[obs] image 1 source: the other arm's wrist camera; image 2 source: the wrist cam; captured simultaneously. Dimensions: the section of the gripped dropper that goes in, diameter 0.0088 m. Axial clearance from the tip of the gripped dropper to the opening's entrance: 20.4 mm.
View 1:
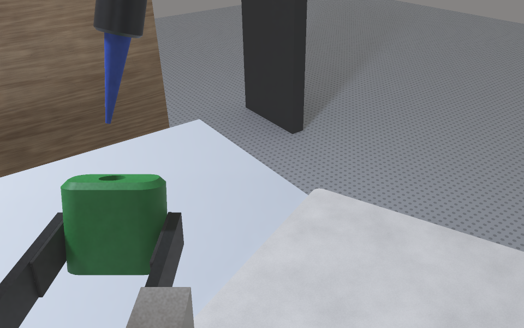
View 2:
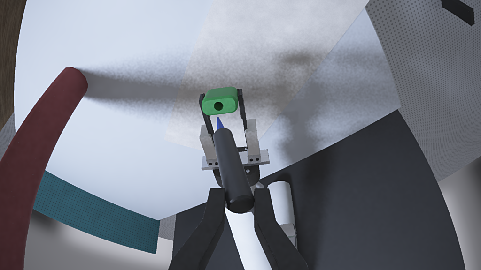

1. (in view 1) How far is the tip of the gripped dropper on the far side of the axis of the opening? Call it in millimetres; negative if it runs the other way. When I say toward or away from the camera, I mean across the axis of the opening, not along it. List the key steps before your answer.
View 1: tip at (108, 123), opening at (112, 178)
View 2: tip at (218, 117), opening at (218, 106)
Let g be the gap along the axis, d the offset away from view 1's camera, and s the offset to the right in view 1
s ≈ -0.3 mm
In view 1 it looks 19.3 mm out along the axis: 0.98 g + 0.19 d = 19.3
In view 2 it looks 10.3 mm out along the axis: 0.37 g - 0.67 d - 0.64 s = 10.3
Solving: g = 20.4 mm, d = -3.8 mm
Answer: -3.8
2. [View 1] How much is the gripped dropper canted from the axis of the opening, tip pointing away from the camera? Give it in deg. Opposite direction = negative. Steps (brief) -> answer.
If it were straight, the gripped dropper would be seen about 86° from end-on
It's seen about 76° from end-on
Its back end leans 86 - 76 = 10° toward the camera, so its tip points away from the camera
Answer: 10
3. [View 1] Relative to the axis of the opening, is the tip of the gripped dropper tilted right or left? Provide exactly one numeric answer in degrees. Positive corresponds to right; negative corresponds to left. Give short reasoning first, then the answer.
Tip at (108, 123)
30 mm back along its center line: (117, 35)
If it were straight, that would be at (102, 34)
The difference has a component of 15.0 px right
At about 3.15 px/mm, that's 15.0 / 3.15 = 4.8 mm
Its back end leans asin(4.8 / 30) = 9° that way, so its tip points left
Answer: -9
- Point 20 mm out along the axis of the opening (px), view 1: (109, 123)
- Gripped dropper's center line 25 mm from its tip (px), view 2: (221, 132)
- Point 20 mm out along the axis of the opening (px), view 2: (216, 114)
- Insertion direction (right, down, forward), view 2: [0.00, -0.48, 0.88]
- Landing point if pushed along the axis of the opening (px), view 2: (220, 109)
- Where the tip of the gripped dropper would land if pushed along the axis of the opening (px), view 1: (111, 180)
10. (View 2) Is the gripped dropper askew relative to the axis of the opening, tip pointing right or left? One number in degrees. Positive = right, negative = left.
-13
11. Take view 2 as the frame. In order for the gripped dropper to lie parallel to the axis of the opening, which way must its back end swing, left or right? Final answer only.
Left
